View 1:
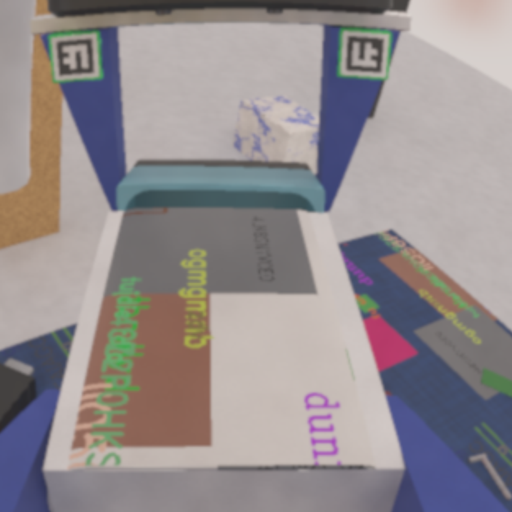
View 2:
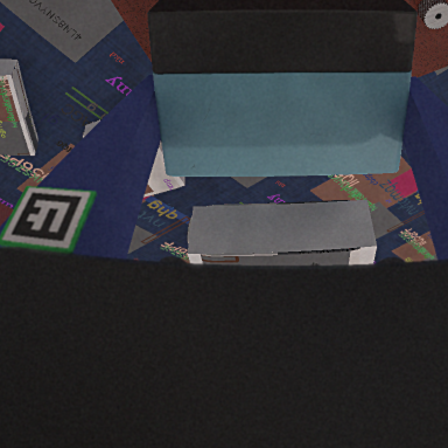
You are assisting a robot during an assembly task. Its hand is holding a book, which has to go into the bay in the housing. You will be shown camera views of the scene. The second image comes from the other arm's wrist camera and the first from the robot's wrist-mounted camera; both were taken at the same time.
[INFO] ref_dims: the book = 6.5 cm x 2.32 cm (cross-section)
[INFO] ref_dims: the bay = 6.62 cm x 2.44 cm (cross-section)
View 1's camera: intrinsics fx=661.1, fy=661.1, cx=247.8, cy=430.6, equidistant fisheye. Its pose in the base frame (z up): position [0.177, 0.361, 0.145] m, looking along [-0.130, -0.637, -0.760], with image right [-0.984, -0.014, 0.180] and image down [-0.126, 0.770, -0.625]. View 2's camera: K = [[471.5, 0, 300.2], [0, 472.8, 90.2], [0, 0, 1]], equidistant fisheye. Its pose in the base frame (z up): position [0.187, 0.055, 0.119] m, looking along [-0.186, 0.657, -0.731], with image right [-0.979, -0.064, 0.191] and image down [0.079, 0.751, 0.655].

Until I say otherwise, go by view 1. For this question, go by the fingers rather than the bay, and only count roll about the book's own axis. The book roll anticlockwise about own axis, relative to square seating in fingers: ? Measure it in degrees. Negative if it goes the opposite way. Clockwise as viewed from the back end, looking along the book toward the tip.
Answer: 0
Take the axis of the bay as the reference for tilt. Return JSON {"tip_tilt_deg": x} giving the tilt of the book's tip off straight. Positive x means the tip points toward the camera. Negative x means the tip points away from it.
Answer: {"tip_tilt_deg": 11}
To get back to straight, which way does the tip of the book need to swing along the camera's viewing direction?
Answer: Away from the camera
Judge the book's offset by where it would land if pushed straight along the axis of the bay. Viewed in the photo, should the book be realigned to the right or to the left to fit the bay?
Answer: Right
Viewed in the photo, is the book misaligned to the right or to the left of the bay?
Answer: Left
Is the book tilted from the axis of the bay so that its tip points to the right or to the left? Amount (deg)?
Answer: 2 deg left
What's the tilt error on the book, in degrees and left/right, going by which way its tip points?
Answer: 2° left
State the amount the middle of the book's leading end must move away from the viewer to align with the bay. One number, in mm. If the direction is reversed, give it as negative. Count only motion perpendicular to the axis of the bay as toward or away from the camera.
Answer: 2.5
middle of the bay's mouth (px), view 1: (220, 224)
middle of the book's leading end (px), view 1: (215, 242)
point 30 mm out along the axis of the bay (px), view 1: (218, 250)
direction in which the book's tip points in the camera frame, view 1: [-0.05, -0.71, 0.71]
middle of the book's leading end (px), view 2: (279, 227)
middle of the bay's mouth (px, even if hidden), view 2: (281, 151)
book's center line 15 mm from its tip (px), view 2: (281, 251)
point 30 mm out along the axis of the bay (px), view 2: (282, 223)
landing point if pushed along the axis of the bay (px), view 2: (279, 155)
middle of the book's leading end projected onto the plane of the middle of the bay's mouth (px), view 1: (217, 217)
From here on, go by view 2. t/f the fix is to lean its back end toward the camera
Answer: true
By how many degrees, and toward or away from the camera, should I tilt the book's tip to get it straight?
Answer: 12 degrees, away from the camera.
